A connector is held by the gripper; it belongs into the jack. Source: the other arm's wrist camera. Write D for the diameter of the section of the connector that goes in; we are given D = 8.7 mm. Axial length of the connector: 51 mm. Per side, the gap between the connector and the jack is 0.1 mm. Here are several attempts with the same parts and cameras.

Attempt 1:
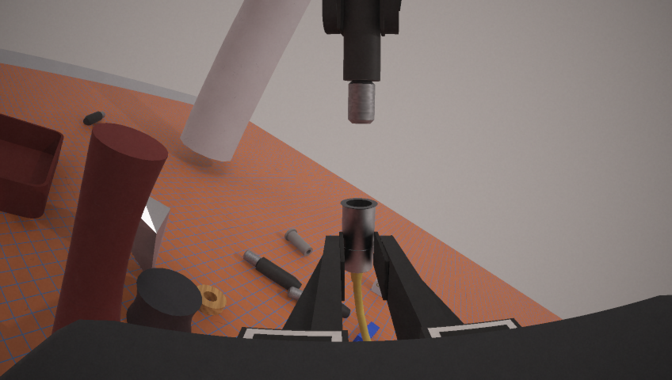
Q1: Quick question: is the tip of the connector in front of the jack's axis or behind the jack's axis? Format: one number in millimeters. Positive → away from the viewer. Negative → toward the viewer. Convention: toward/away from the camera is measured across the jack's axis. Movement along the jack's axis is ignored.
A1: 0
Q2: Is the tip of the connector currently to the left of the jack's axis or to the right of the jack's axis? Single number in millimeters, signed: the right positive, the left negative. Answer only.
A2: 0
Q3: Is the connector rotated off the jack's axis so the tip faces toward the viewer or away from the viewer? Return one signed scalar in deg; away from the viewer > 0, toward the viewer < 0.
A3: 0.0
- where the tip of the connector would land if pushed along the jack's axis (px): (359, 203)

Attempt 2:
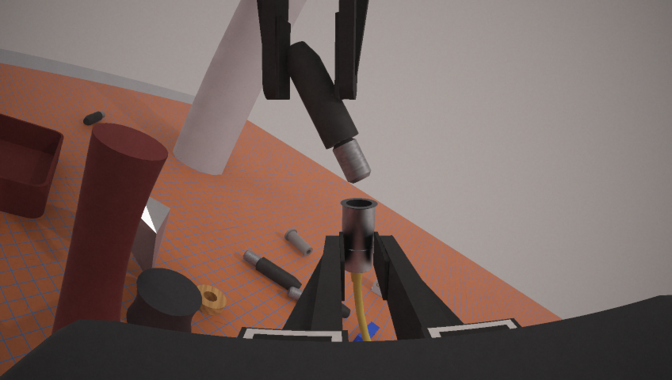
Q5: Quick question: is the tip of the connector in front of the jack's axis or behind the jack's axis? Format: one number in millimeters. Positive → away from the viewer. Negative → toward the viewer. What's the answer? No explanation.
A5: -1
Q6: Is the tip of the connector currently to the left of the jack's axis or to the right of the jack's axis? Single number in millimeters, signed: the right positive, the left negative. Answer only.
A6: 0
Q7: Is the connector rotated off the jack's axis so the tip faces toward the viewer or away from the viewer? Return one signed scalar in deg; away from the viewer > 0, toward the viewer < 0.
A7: -8.8
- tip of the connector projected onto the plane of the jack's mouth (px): (360, 204)

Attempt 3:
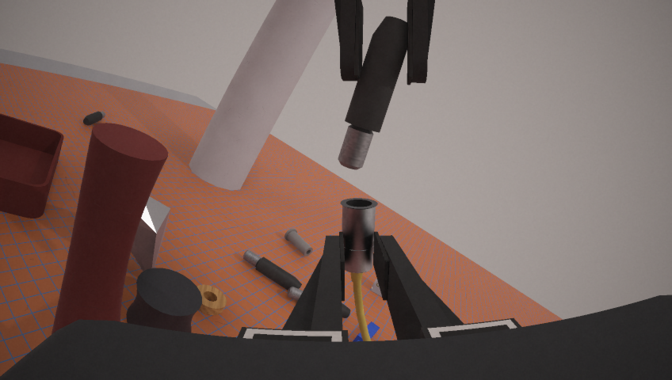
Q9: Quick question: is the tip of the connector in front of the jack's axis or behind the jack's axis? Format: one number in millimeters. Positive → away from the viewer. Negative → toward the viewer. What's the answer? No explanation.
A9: 0
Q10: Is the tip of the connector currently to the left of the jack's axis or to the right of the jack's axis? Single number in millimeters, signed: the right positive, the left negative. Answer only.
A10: -4
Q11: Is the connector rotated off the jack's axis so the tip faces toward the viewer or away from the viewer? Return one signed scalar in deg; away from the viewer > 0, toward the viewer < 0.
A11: 1.7
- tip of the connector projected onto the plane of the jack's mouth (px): (348, 202)
